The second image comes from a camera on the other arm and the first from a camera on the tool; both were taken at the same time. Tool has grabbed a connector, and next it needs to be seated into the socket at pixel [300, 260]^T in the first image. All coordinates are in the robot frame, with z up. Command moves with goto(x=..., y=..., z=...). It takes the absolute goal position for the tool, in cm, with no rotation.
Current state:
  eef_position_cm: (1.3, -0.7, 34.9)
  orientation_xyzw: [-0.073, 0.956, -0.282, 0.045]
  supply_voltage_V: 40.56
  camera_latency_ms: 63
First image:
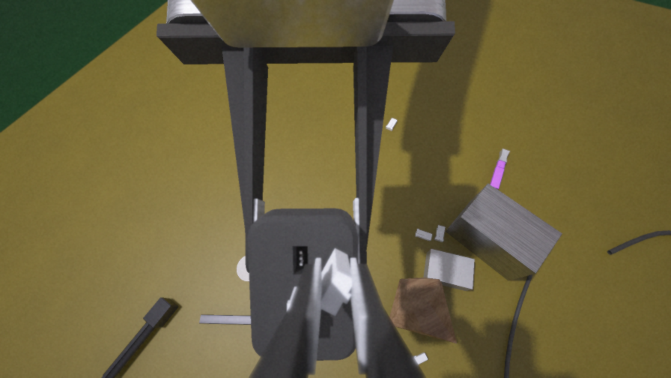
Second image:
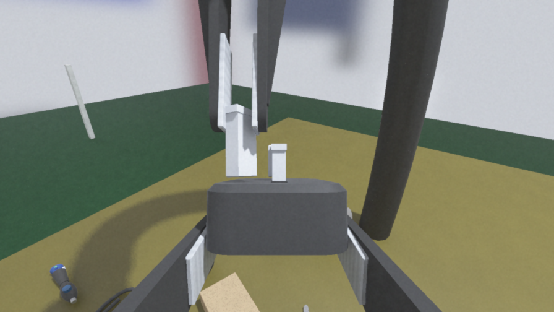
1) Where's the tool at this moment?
(1.3, -0.7, 34.9)
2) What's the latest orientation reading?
[-0.073, 0.956, -0.282, 0.045]
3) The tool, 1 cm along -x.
goto(x=0.3, y=-0.7, z=34.9)
